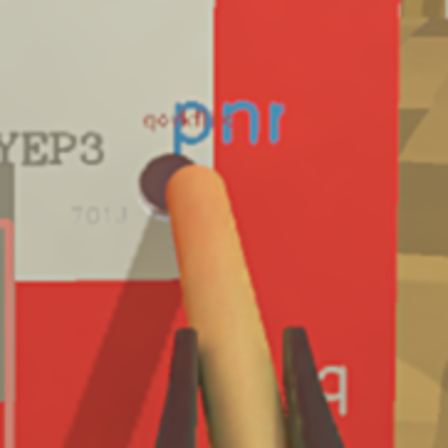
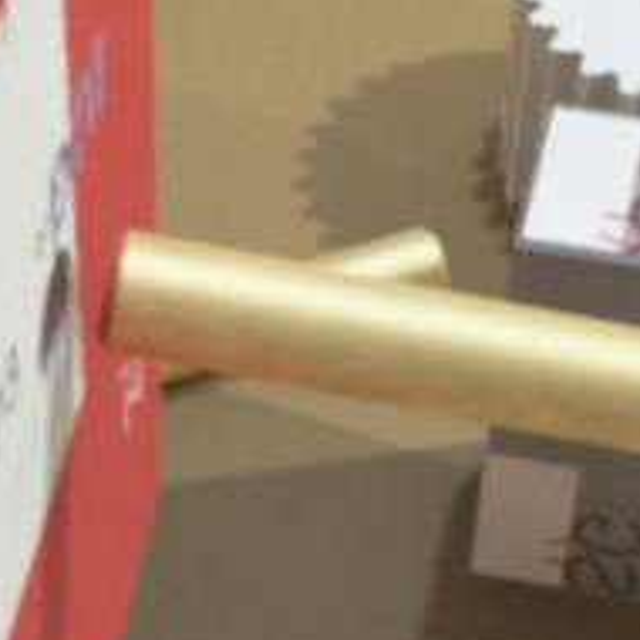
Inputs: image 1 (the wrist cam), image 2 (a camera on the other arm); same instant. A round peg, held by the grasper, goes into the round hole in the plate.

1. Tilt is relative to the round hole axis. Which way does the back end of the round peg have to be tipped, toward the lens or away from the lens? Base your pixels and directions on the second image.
Toward the lens

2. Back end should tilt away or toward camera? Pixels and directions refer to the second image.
toward
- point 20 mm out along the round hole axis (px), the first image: (166, 228)

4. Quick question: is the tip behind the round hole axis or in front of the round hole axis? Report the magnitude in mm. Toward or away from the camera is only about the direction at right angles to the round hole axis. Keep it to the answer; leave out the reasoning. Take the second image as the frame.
behind, 2.0 mm

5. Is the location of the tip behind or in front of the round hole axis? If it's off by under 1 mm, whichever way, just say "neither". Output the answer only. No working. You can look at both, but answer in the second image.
behind
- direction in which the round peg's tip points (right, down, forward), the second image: [-0.98, -0.18, -0.03]
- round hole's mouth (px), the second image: (56, 319)
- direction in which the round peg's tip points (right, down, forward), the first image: [-0.17, -0.22, 0.96]
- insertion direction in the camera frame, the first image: [-0.08, -0.05, 1.00]

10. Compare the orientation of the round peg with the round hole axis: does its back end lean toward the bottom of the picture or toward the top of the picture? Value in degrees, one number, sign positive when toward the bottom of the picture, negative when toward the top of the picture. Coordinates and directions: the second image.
3

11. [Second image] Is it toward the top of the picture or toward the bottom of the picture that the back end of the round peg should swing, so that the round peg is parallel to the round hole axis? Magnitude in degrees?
up, 3 degrees
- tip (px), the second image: (104, 288)
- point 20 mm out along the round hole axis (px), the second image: (410, 367)
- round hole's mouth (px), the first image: (170, 186)
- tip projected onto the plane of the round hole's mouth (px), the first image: (194, 186)
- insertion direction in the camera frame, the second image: [-0.98, -0.15, 0.16]
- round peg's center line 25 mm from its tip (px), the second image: (535, 370)
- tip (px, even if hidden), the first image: (194, 190)
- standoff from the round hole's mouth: 2.2 mm
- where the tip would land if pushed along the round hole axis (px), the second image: (67, 283)

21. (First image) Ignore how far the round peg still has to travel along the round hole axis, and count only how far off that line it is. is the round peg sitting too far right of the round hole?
yes

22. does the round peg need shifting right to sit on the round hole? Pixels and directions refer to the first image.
no

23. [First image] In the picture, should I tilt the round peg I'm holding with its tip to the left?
No

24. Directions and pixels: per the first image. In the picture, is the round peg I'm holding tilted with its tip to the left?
Yes
